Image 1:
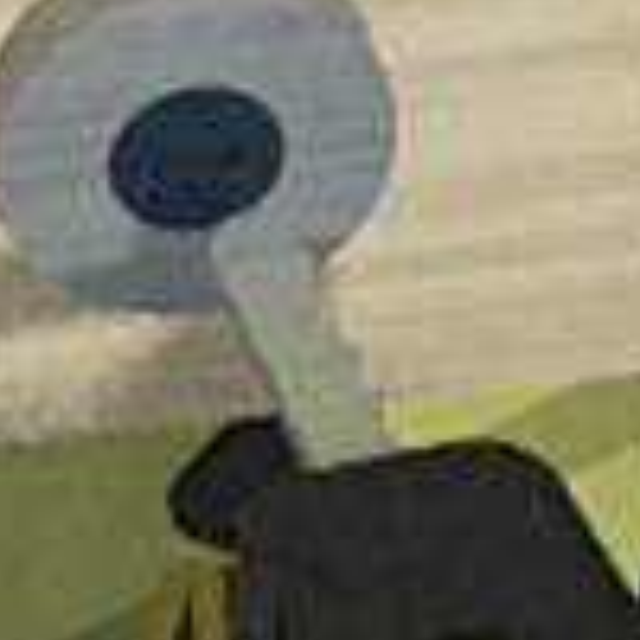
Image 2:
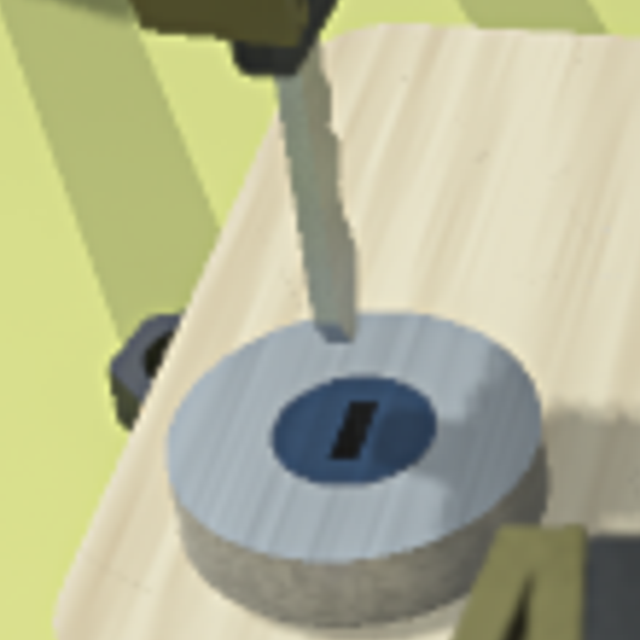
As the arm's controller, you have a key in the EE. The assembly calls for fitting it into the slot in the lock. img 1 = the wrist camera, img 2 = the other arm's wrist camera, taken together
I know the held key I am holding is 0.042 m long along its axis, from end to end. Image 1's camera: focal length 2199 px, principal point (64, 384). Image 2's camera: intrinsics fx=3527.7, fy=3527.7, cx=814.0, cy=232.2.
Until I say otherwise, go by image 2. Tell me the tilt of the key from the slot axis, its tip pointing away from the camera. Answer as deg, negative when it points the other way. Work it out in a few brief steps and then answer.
If it were straight, the key would be seen about 51° from end-on
It's seen about 58° from end-on
Its rear end leans 58 - 51 = 7° further from the camera, so its tip points nearer to the camera
Answer: -7

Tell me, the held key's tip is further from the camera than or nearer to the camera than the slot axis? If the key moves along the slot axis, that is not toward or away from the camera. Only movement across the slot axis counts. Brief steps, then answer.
Image 2: tip at (342, 335), slot at (354, 430)
Image 1: tip at (240, 227), slot at (196, 160)
Let g be the gap along the axis, d the offset away from image 2's camera, and s the offset to the right in image 2
s ≈ 0.2 mm
In image 2 it looks 6.8 mm out along the axis: 0.76 g + 0.65 d = 6.8
In image 1 it looks 1.5 mm across the axis (right is positive): 0.99 d + 0.13 s = 1.5
Solving: g = 7.7 mm, d = 1.5 mm
Answer: further
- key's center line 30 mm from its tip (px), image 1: (410, 546)
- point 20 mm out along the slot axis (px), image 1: (252, 362)
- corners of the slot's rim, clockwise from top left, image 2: (350, 400), (379, 402), (357, 460), (328, 458)
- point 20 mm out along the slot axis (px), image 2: (321, 214)
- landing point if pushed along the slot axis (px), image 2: (355, 416)
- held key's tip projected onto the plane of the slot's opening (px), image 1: (218, 154)

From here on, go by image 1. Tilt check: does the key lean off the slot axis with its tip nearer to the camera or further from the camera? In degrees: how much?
further, 1 deg

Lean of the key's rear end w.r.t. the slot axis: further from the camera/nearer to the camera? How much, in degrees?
nearer, 1 deg
